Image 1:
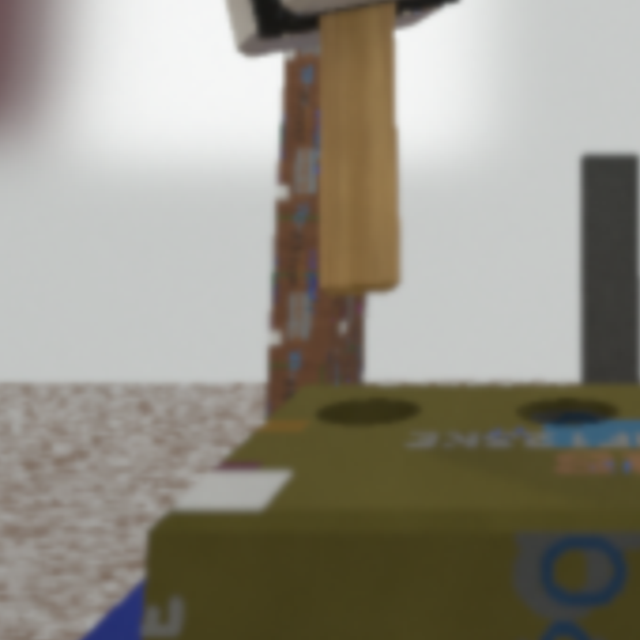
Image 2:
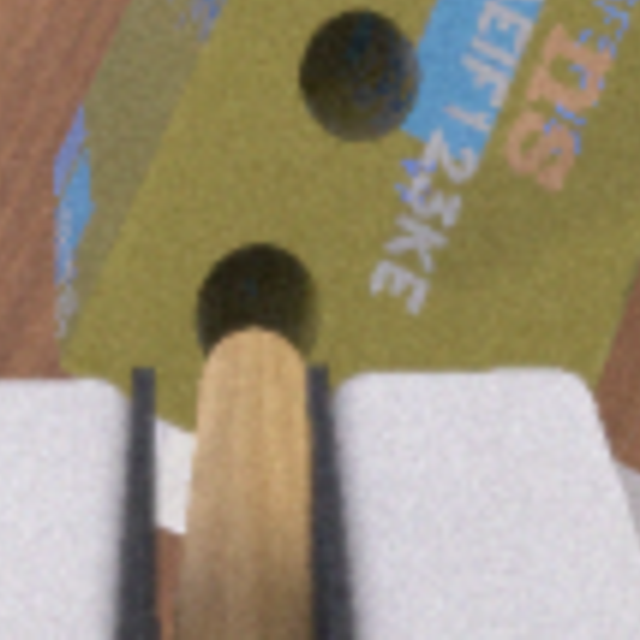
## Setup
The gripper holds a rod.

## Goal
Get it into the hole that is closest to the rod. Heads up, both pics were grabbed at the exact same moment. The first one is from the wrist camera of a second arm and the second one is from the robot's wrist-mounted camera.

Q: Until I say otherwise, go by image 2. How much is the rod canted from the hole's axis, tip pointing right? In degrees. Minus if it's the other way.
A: 8.0

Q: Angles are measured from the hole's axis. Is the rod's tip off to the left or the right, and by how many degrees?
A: The right, 8.0°

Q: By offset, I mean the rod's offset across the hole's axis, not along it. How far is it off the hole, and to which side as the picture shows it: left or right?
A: 1.2 mm to the left
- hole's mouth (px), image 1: [368, 411]
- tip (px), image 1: [361, 294]
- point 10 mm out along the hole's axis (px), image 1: [372, 262]
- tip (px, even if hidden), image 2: [255, 385]
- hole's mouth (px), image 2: [258, 314]
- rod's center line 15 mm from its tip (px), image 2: [249, 542]
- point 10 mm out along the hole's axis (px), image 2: [282, 394]
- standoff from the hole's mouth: 7.7 mm
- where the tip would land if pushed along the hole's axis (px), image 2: [238, 325]
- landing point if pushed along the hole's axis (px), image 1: [357, 408]
